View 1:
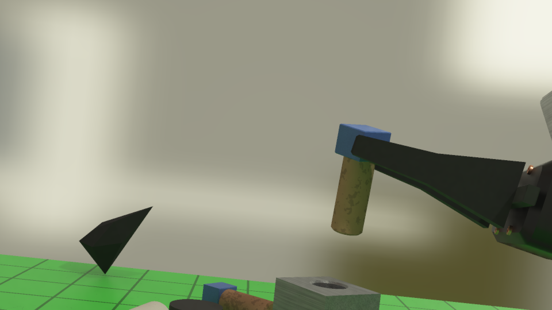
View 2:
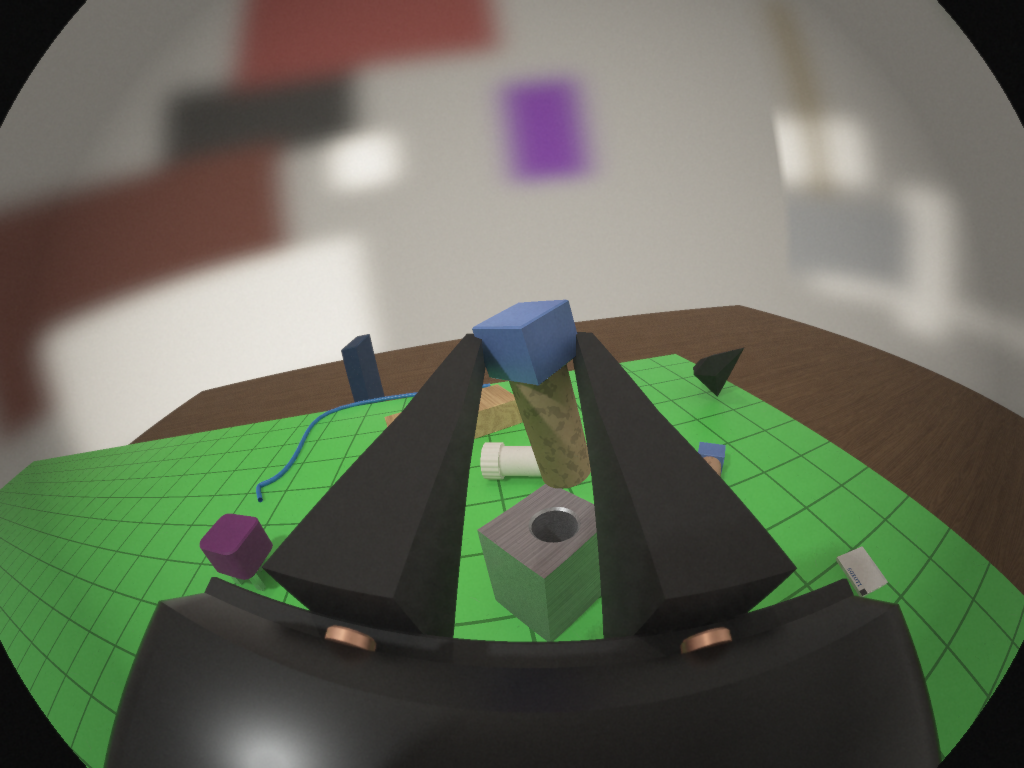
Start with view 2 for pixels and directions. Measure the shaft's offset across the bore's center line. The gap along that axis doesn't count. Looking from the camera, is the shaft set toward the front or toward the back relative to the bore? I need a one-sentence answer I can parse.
It is set toward the front.

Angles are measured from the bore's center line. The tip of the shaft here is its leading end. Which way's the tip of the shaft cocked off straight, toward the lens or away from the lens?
Away

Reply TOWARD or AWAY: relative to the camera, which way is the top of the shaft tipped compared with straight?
TOWARD

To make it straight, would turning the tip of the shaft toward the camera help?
Yes

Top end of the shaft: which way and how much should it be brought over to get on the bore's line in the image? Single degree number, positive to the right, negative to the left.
10.1°

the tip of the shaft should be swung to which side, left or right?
left

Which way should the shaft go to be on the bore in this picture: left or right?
left

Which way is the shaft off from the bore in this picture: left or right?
right

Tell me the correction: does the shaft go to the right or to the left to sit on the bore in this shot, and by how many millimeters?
To the left, 5.9 millimeters
